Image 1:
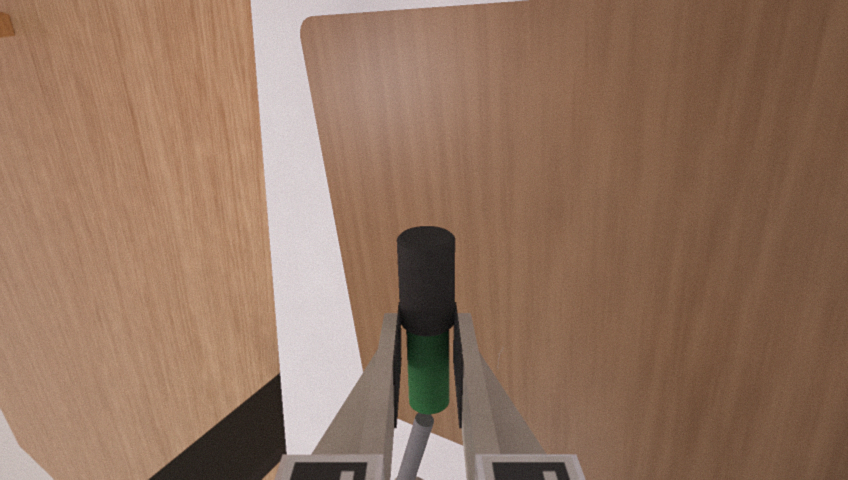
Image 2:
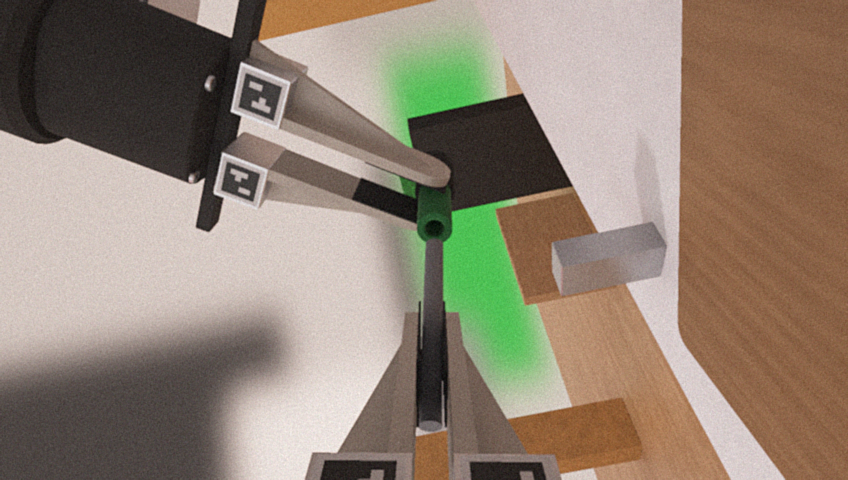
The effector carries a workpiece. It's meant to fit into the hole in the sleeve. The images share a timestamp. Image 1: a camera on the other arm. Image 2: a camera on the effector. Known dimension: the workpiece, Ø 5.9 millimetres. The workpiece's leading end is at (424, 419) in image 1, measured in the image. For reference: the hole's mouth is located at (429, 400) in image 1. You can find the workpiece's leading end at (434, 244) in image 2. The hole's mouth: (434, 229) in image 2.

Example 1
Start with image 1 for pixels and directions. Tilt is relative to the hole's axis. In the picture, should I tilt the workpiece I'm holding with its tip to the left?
Yes
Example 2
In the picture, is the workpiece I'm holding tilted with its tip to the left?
No
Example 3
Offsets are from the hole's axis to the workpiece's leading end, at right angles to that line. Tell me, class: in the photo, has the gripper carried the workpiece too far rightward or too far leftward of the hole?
It has carried it too far leftward.
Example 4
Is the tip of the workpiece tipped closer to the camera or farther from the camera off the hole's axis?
Closer
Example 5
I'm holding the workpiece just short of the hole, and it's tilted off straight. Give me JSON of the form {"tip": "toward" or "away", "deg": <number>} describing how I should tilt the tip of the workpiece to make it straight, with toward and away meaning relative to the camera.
{"tip": "away", "deg": 5}
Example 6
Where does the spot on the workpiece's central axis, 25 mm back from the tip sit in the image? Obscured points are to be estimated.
(407, 474)
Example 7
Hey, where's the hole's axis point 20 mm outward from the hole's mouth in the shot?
(430, 452)
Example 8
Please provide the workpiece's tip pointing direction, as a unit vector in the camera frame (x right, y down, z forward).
[0.22, -0.86, -0.46]
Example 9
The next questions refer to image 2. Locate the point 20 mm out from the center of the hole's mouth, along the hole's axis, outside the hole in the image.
(434, 262)
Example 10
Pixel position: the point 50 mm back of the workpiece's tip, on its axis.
(431, 384)
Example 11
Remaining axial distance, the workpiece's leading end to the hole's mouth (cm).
0.75 cm
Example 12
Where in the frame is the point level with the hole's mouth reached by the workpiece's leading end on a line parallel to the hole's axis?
(434, 233)
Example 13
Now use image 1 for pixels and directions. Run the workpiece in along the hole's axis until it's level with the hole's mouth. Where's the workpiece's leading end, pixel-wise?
(424, 399)
